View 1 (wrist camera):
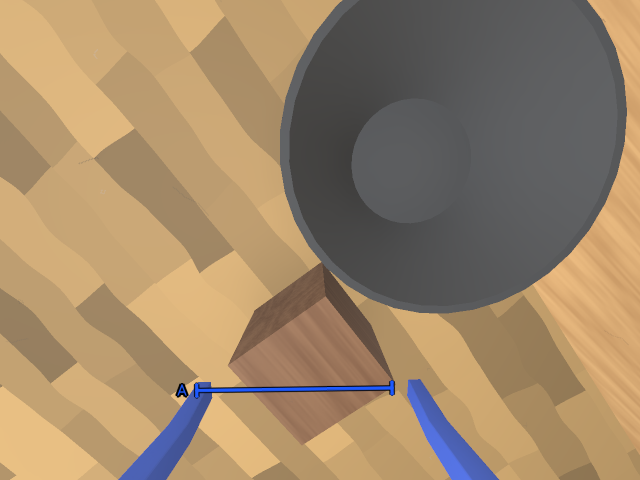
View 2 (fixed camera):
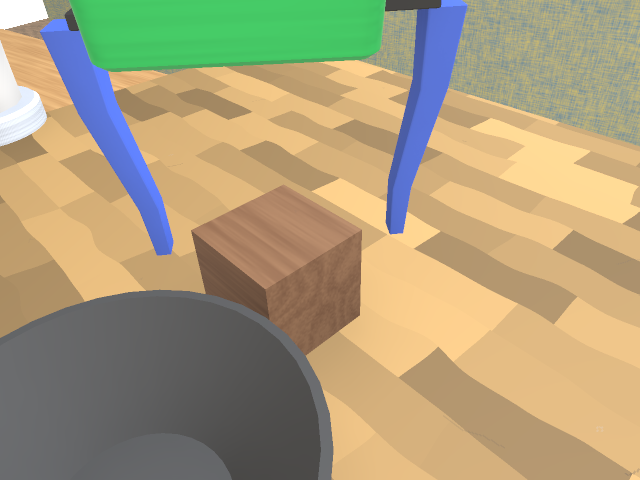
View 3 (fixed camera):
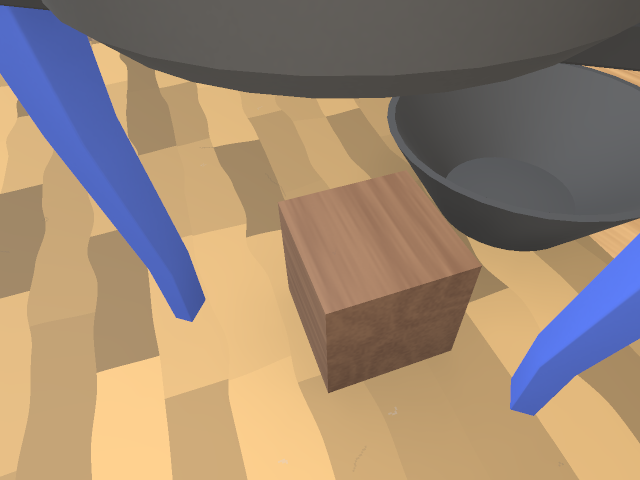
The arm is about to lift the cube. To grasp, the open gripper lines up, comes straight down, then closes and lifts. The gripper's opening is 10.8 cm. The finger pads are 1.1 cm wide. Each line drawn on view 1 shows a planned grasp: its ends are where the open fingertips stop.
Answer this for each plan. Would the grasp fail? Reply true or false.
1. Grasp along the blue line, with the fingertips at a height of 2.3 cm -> true
